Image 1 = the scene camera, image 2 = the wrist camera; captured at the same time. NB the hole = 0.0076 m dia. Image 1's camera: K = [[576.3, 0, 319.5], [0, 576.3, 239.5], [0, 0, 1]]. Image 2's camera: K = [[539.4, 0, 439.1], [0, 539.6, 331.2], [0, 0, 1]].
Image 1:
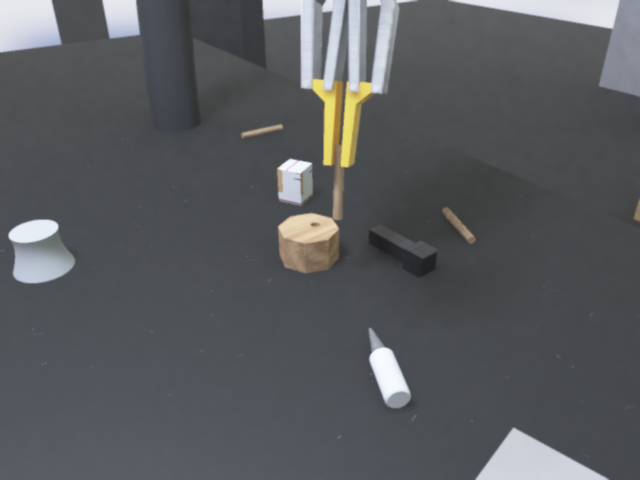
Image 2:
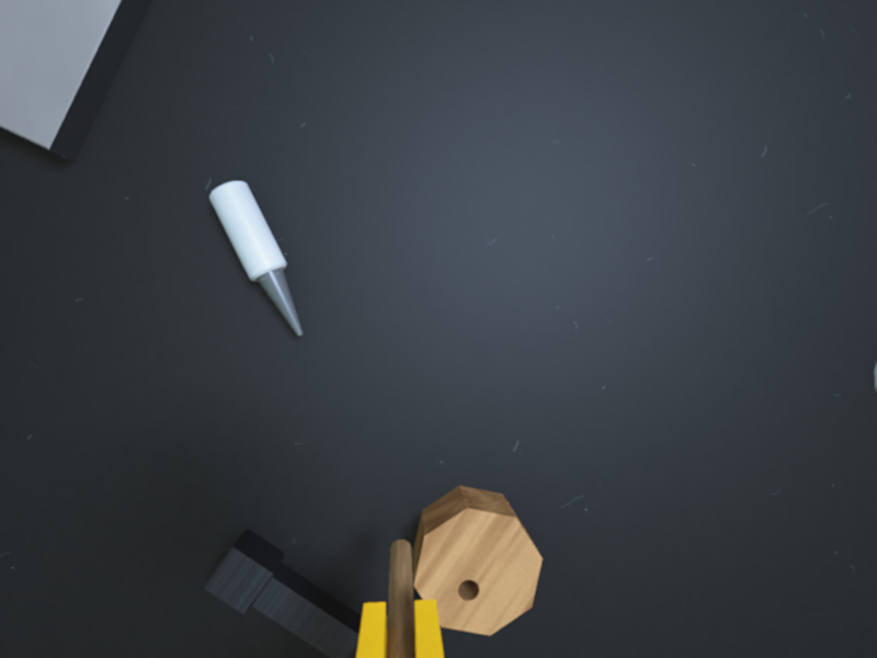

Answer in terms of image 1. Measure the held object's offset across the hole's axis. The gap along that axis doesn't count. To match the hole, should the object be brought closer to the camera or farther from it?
Farther
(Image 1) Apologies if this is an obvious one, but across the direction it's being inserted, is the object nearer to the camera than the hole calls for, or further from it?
nearer
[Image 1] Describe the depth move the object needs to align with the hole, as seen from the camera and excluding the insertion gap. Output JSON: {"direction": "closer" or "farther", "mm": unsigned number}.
{"direction": "farther", "mm": 31}
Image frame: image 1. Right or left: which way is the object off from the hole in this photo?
It's off to the right.
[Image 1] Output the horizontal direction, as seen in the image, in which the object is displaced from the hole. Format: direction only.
right
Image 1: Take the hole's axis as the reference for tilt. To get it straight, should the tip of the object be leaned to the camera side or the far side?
Lean it 6° to the far side.
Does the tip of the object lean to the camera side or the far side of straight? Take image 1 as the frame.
It leans to the camera side, by 6°.
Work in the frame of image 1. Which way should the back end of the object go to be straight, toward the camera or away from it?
Toward the camera, by 6°.
